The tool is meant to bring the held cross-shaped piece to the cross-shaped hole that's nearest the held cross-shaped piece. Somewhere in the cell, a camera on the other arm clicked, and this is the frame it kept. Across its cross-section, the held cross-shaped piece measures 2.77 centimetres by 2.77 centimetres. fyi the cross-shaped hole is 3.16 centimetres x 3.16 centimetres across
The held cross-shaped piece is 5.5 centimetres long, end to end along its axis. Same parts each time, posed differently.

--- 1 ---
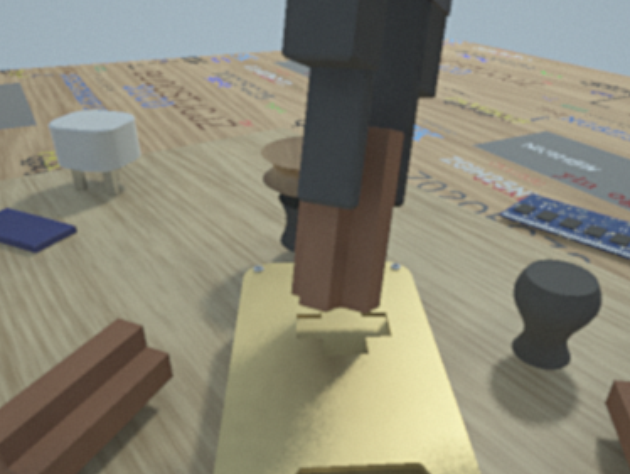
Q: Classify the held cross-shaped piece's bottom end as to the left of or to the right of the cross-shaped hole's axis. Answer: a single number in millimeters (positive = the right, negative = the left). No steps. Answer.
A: -3.0
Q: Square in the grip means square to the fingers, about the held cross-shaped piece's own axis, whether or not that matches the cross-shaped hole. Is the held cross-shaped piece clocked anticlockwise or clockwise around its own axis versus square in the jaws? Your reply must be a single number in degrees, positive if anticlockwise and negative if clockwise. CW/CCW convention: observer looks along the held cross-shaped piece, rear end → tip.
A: 0
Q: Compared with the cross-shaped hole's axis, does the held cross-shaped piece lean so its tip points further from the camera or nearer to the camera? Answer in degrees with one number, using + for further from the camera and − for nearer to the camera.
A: -19
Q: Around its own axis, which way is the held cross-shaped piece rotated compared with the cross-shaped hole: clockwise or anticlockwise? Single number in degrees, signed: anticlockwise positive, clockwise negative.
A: -35
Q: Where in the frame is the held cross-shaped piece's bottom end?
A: (334, 301)
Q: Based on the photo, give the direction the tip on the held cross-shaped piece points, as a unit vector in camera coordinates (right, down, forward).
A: [-0.12, 0.97, 0.22]
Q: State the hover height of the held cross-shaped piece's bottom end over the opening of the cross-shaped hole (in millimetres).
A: 10.9 mm

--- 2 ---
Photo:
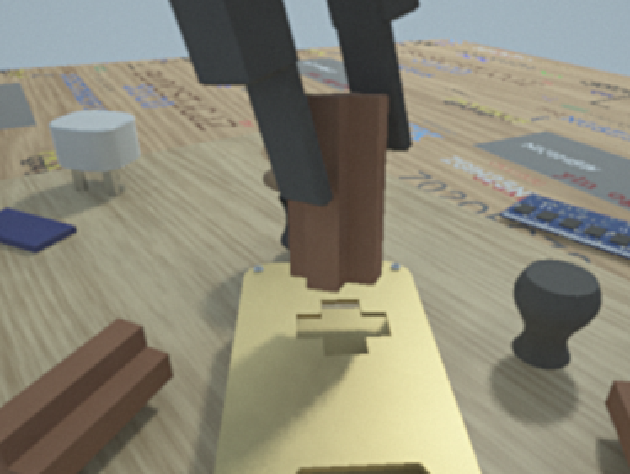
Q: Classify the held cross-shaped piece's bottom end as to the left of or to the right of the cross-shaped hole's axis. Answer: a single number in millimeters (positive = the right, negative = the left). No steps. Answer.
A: -2.6
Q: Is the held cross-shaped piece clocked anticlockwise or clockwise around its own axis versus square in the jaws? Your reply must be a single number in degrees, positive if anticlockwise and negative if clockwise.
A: 26
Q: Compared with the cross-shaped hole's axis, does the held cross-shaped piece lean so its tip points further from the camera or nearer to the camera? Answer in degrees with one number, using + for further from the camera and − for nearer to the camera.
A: -11
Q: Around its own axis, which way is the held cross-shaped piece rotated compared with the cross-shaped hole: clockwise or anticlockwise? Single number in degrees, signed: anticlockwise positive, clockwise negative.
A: -22
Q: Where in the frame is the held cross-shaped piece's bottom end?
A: (336, 276)
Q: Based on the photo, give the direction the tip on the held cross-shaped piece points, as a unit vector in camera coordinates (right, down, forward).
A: [0.00, 0.93, 0.36]
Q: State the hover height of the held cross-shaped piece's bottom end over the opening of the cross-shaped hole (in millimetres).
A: 19.3 mm

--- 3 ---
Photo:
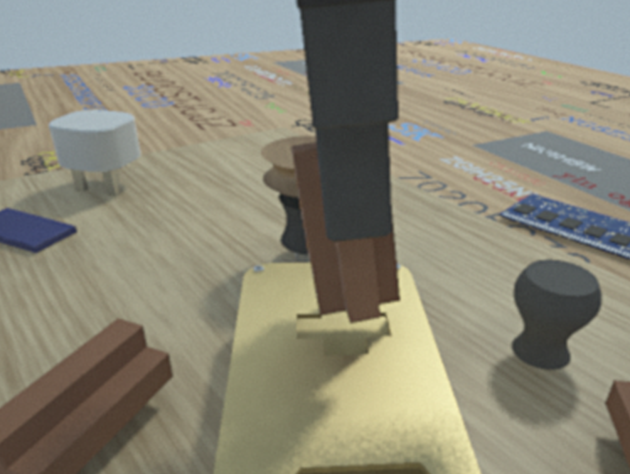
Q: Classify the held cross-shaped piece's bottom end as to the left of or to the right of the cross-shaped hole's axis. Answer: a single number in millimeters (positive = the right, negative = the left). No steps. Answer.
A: 4.9
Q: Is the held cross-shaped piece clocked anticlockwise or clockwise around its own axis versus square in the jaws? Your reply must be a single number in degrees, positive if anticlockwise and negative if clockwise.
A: 5
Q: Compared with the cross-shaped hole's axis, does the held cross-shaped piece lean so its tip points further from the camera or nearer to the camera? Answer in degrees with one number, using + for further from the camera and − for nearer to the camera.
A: -6
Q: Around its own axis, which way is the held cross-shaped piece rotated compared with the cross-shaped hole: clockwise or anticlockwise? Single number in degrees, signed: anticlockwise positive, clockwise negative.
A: 5
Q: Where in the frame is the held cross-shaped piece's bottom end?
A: (358, 302)
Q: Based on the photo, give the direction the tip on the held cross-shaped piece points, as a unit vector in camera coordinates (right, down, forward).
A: [0.13, 0.90, 0.43]
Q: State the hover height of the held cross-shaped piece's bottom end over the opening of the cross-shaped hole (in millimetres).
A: 5.1 mm

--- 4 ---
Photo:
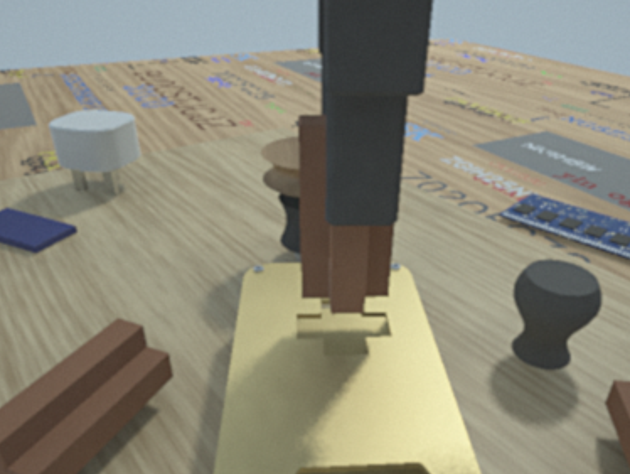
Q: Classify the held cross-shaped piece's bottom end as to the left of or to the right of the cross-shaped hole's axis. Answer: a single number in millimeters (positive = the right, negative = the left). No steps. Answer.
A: 0.0
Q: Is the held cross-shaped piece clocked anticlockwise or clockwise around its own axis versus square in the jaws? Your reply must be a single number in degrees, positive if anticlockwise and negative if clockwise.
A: 0
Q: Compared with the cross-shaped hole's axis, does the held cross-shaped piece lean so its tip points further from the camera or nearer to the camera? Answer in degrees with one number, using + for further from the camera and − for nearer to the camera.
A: 0
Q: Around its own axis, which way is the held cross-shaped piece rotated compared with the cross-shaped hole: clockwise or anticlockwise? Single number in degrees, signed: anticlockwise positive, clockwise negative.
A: 0
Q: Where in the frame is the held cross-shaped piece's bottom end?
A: (344, 290)
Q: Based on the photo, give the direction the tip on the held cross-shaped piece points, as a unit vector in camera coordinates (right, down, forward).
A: [-0.02, 0.85, 0.53]
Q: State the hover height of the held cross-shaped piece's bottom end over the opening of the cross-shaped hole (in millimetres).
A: 14.1 mm

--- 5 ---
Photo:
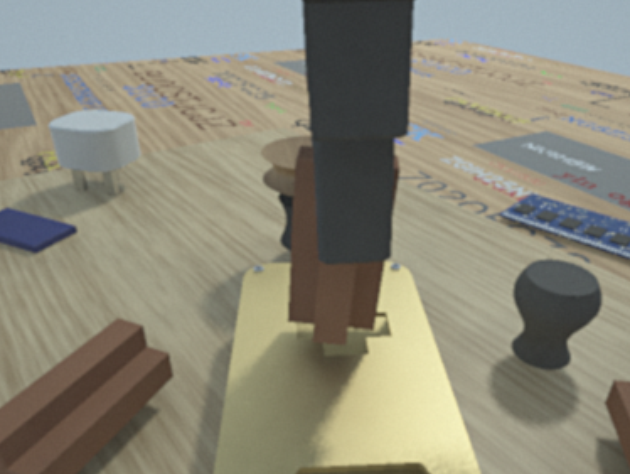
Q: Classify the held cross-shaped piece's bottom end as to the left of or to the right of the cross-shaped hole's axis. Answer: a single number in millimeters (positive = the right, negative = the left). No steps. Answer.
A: -3.9
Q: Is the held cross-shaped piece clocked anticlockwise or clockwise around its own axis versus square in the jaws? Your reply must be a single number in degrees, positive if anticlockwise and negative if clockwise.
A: -6
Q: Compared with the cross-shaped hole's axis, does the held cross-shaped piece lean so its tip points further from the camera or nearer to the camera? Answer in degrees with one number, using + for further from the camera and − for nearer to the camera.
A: 2
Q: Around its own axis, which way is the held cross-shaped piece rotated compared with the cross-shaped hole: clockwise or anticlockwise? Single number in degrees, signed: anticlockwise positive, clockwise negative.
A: -6
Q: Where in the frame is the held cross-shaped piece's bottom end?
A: (331, 317)
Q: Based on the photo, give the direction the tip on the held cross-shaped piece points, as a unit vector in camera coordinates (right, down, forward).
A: [-0.10, 0.83, 0.55]
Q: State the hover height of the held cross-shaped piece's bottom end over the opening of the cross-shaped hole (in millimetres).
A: 5.9 mm

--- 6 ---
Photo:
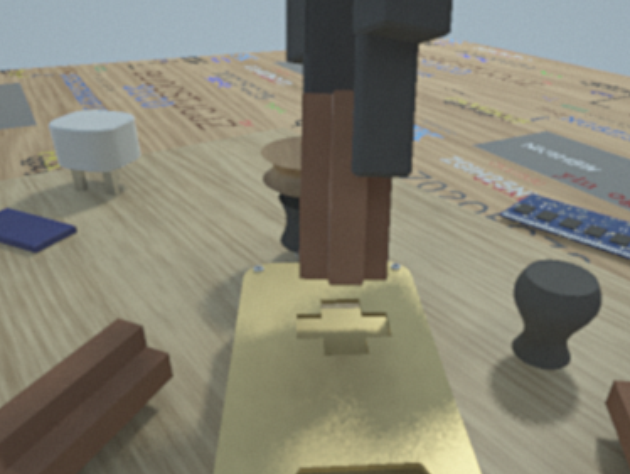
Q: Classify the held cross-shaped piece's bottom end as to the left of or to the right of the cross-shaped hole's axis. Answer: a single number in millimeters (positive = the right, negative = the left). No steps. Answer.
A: -0.7
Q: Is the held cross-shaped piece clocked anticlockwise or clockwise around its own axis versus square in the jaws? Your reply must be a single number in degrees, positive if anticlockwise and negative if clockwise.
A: -25
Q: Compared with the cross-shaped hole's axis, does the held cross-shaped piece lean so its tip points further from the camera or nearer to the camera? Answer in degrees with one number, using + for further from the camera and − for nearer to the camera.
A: -21
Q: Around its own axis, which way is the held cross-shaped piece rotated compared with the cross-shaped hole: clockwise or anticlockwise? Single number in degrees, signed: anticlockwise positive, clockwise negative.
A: 0
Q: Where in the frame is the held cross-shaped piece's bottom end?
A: (342, 277)
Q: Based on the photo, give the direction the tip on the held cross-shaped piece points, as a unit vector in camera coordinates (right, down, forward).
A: [-0.03, 0.98, 0.20]
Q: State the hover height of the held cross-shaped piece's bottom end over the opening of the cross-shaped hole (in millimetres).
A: 19.0 mm

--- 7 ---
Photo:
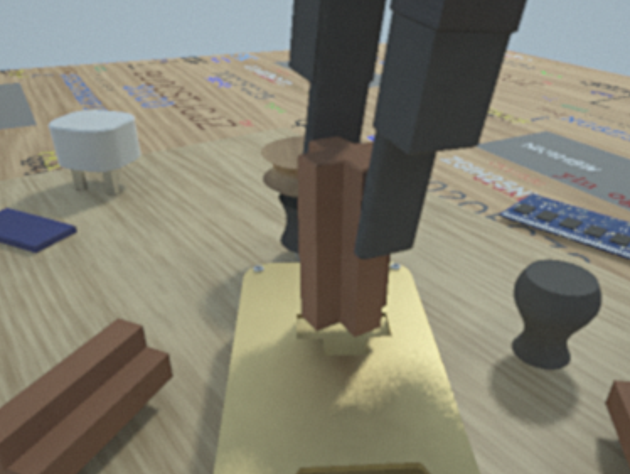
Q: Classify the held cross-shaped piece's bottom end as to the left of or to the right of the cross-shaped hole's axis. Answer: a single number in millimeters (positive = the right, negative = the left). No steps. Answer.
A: 0.3
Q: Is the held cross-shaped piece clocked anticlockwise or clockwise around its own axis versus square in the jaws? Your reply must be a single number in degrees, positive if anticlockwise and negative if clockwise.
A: 3
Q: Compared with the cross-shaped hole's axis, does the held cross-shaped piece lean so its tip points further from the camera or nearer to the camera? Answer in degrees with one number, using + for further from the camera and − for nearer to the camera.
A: 0
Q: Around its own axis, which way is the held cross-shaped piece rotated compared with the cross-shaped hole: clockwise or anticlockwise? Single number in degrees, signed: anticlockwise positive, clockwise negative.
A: 28
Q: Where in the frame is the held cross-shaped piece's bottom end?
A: (344, 312)
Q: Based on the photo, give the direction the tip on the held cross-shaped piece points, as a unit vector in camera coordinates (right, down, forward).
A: [-0.02, 0.85, 0.53]
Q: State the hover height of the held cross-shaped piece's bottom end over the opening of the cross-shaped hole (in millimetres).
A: 5.1 mm

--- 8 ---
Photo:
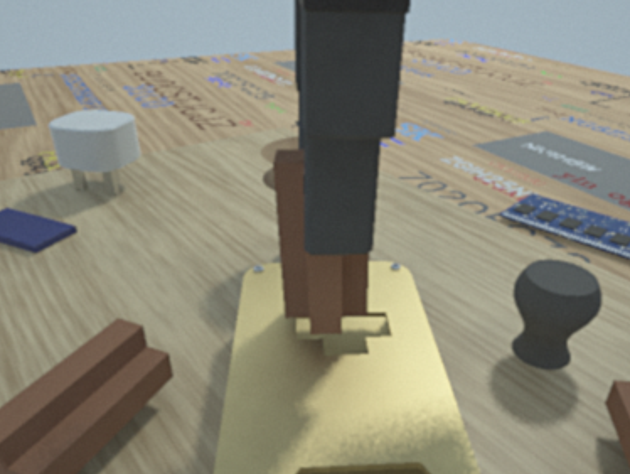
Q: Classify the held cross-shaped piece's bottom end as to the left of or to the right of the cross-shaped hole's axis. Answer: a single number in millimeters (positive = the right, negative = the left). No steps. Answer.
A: -5.8
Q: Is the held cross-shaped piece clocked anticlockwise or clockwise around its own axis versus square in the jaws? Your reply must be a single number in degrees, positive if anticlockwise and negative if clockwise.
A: -5
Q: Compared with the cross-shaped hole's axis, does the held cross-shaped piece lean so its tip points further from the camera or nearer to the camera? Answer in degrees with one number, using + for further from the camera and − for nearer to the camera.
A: 2
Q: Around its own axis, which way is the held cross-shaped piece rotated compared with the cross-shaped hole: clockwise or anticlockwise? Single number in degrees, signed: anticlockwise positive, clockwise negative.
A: -3
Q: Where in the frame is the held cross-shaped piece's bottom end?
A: (326, 309)
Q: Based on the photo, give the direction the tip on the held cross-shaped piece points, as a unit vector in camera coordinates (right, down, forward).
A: [0.00, 0.83, 0.55]
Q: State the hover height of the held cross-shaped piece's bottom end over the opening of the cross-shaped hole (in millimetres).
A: 3.2 mm
